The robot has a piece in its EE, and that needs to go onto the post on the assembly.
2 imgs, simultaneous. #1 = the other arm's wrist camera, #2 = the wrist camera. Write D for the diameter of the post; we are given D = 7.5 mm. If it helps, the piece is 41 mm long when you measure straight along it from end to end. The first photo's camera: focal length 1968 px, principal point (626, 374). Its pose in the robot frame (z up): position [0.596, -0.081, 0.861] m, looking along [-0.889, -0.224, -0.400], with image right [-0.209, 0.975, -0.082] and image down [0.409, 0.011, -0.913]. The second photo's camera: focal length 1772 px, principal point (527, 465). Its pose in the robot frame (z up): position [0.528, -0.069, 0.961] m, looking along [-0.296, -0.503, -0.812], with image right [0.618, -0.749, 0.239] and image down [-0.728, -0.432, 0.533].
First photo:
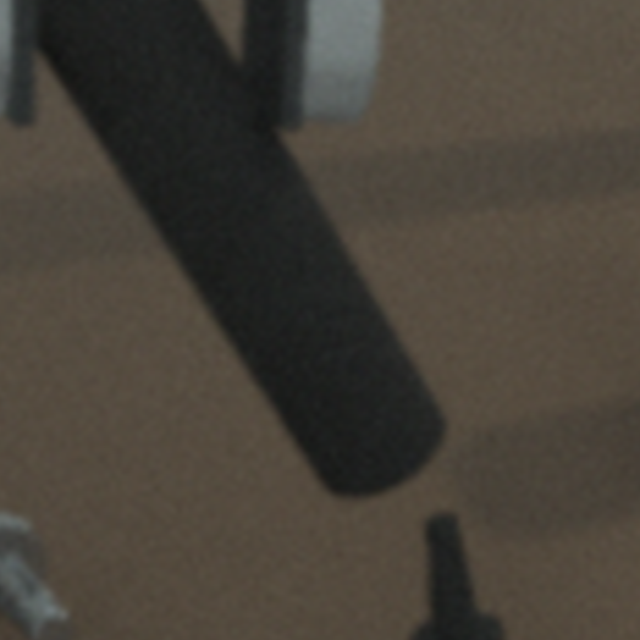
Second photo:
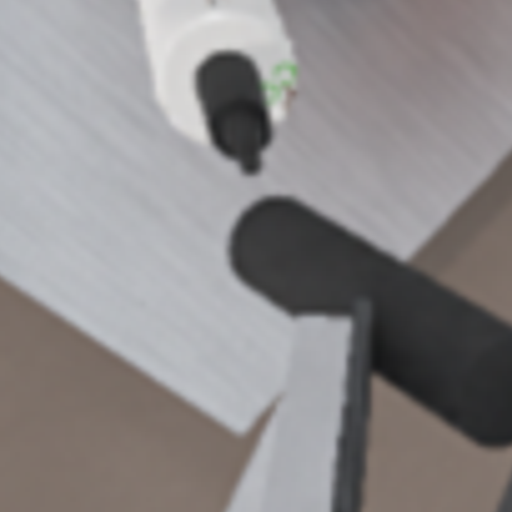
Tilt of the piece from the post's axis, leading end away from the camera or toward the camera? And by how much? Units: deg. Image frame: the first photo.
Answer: 10.9° away
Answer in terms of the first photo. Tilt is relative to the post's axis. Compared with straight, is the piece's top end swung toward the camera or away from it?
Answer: The top end is swung toward the camera.
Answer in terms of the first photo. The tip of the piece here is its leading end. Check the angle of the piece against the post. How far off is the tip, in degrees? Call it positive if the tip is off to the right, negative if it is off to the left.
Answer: +19.1°
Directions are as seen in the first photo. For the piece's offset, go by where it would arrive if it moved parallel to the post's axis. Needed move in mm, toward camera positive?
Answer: 6 mm
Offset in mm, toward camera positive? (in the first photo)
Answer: -6 mm
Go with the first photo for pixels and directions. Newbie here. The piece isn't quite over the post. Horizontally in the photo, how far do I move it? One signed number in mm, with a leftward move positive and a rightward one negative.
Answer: -3 mm
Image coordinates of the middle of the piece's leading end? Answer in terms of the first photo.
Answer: (384, 451)
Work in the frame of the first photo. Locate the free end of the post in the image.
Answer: (441, 520)
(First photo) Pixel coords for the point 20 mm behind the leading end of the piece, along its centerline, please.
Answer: (250, 234)
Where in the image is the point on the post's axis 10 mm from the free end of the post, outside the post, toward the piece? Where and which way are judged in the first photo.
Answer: (423, 388)
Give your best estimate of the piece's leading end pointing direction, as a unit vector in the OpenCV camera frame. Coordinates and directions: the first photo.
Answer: [0.37, 0.73, 0.57]
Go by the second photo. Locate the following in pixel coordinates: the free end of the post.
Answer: (251, 165)
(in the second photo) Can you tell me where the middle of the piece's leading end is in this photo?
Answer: (271, 242)
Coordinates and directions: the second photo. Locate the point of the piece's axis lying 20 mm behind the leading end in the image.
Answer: (376, 309)
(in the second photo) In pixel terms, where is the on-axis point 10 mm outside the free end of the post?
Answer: (263, 208)
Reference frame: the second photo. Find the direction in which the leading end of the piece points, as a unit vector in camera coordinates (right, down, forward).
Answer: [-0.58, -0.39, 0.72]
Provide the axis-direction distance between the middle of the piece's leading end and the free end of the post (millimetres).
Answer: 3
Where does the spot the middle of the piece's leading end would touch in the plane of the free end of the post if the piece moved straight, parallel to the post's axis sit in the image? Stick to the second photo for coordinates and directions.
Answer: (268, 230)
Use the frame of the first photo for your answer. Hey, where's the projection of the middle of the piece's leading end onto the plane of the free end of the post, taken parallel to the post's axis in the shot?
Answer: (389, 486)
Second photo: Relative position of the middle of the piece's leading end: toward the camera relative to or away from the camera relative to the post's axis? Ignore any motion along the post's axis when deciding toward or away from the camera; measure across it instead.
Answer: away
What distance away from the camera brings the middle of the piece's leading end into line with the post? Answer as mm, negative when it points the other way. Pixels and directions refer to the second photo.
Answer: -7
